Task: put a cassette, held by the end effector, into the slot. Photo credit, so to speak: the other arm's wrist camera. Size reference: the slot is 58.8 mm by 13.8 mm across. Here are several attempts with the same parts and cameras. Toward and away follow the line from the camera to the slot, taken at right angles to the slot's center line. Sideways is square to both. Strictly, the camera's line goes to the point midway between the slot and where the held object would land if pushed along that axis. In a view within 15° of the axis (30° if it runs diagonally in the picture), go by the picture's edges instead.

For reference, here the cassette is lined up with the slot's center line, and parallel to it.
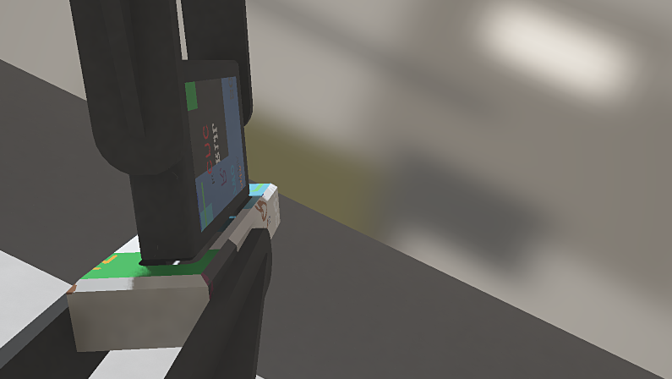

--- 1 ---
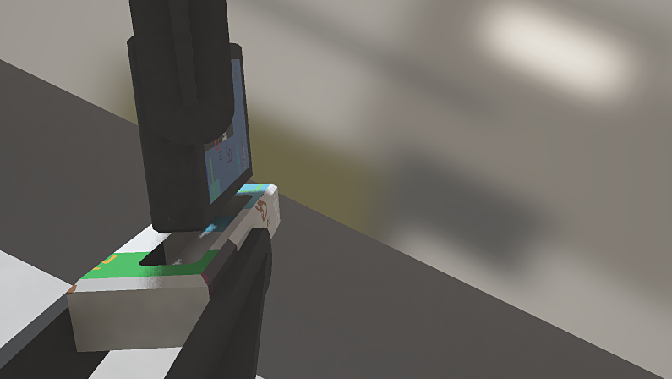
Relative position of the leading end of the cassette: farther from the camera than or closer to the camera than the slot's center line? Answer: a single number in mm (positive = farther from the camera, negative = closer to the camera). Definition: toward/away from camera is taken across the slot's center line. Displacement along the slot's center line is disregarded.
4.9
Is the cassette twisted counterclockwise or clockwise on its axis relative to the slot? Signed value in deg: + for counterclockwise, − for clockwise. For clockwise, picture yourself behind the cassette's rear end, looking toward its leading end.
0.9
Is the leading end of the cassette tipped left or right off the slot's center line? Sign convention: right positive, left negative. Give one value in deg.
0.0
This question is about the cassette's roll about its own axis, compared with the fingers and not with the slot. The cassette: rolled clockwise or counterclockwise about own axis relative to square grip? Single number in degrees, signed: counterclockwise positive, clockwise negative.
-14.0
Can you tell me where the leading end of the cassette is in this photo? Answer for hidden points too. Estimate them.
(212, 200)
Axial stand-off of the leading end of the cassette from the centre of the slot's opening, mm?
5.3 mm

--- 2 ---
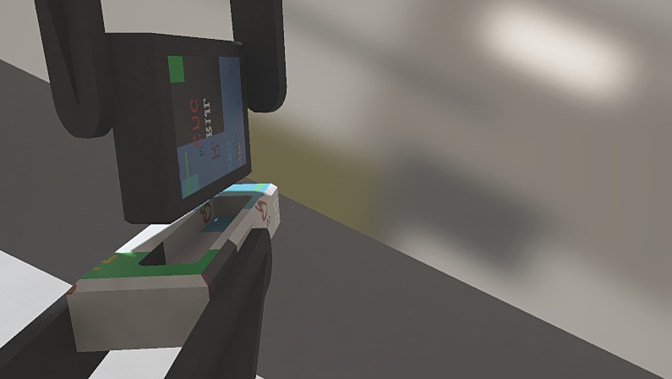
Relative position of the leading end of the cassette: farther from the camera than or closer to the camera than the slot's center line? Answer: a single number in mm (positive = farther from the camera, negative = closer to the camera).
9.6
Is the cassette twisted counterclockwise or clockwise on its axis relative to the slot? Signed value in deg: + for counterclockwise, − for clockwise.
-7.1
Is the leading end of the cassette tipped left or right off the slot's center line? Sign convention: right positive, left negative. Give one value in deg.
-1.1
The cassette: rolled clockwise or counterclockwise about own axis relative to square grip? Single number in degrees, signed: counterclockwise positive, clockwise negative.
24.5
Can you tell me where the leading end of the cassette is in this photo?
(199, 194)
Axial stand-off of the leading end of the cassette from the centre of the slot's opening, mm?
6.2 mm

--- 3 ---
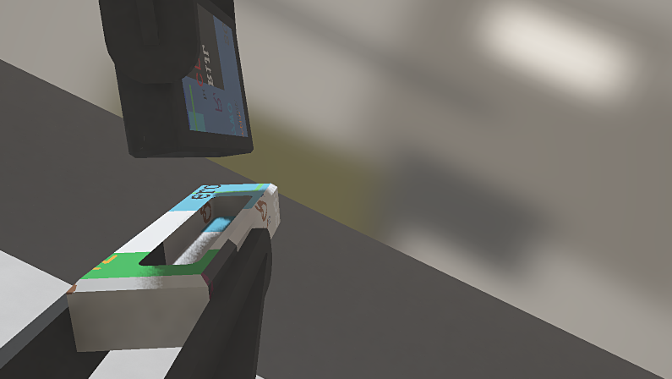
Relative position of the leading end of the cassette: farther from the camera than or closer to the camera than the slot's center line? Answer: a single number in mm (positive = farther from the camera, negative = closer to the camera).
2.1
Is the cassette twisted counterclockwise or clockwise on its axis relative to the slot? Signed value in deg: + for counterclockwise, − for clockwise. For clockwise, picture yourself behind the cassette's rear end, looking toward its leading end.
-2.7
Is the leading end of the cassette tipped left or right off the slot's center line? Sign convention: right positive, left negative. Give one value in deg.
2.4
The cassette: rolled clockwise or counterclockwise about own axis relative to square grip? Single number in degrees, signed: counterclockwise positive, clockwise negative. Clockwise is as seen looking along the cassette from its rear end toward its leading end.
-9.1
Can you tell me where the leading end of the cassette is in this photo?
(204, 154)
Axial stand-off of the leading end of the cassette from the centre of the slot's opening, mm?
19.3 mm

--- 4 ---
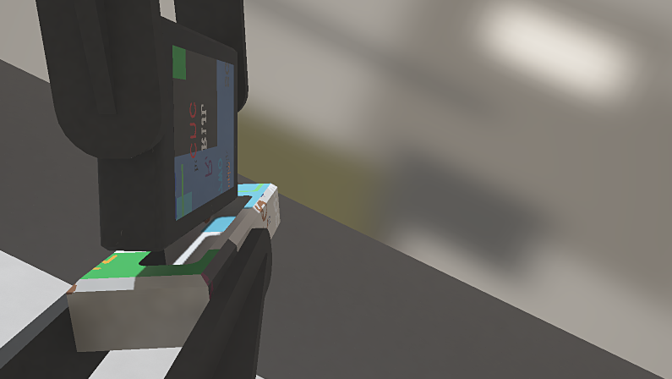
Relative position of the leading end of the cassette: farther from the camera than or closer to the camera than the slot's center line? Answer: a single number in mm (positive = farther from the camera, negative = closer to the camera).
-15.2
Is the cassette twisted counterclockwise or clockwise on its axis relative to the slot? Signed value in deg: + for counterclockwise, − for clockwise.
0.0
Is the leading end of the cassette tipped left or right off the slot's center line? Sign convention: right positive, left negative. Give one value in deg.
-5.4
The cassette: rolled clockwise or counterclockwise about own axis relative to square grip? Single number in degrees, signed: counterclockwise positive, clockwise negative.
-0.2
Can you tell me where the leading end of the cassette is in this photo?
(184, 219)
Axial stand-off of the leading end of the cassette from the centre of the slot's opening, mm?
6.4 mm

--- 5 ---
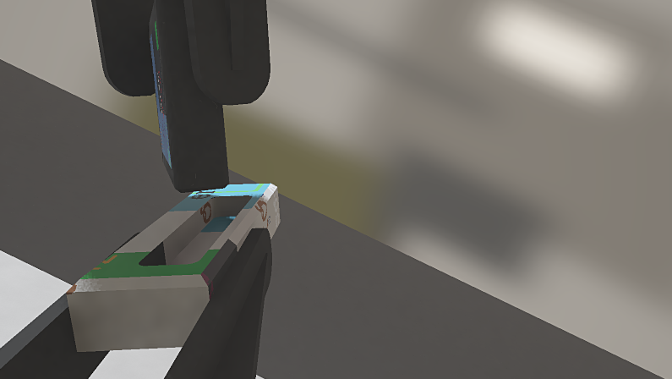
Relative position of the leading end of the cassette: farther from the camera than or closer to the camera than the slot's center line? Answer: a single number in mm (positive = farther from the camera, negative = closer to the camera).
7.8
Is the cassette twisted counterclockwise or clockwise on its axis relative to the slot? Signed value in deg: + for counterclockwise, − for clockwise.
24.4
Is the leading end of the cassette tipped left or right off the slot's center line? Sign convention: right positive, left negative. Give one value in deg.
-0.8
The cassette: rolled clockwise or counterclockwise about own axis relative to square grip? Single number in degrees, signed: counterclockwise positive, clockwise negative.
-19.2
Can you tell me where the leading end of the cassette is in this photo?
(191, 174)
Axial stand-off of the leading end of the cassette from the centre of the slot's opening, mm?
12.9 mm

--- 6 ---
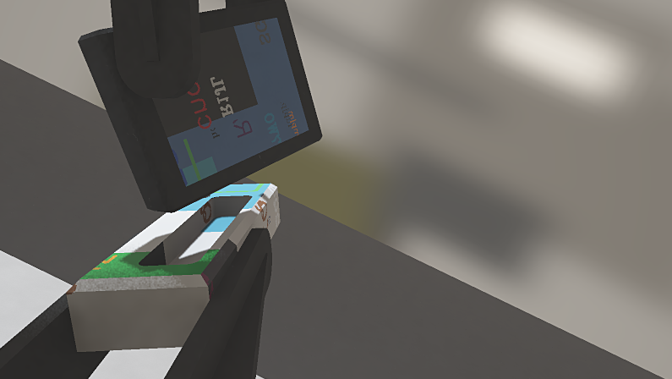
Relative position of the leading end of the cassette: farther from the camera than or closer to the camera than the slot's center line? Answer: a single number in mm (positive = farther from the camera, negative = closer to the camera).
5.5
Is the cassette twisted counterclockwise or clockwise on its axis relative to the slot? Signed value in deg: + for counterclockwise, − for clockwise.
-39.0
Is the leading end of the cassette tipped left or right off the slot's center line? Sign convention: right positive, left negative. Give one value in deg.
12.6
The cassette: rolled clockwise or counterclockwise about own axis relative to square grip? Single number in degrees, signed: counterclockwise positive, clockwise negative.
-30.2
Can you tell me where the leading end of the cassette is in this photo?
(246, 170)
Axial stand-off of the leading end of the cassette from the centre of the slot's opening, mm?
13.0 mm

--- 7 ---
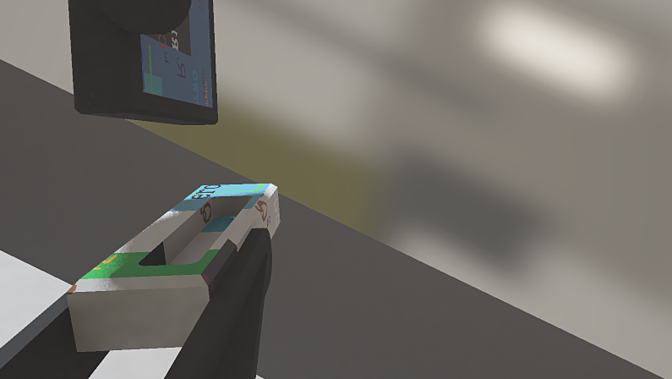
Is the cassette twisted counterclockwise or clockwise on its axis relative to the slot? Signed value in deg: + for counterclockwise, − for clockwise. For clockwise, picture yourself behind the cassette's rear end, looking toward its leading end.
-1.9
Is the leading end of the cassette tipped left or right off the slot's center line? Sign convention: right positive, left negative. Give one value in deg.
-3.8
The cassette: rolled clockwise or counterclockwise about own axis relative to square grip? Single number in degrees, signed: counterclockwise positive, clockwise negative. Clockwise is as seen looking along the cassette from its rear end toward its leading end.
-22.3
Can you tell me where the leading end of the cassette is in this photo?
(161, 120)
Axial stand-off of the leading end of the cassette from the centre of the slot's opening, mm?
29.4 mm
